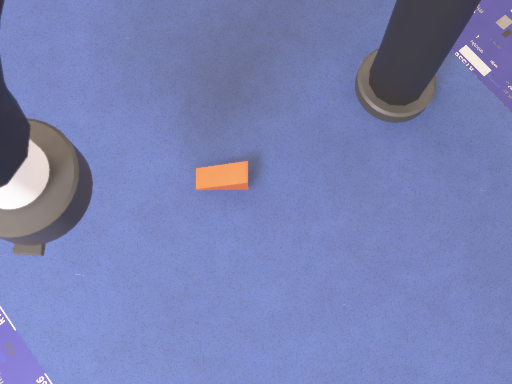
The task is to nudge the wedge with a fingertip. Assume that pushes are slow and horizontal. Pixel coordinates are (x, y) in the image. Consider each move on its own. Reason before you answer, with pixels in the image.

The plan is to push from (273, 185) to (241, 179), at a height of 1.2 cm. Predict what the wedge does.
Center of mass: (228, 176)
The line of the push goes through the center of mass.
That leaves almost no lever to turn it.
Answer: It slides along with almost no turn.

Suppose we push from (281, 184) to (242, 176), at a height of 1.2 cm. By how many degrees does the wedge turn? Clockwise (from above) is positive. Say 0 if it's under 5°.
Center of mass: (228, 176)
Looking along the push, its line passes 0.2 cm right of the center of mass.
That leaves almost no lever to turn it.
Answer: 0

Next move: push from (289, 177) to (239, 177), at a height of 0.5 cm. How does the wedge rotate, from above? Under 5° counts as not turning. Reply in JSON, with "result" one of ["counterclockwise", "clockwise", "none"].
Center of mass: (228, 176)
The line of the push goes through the center of mass.
That leaves almost no lever to turn it.
Answer: {"result": "none"}
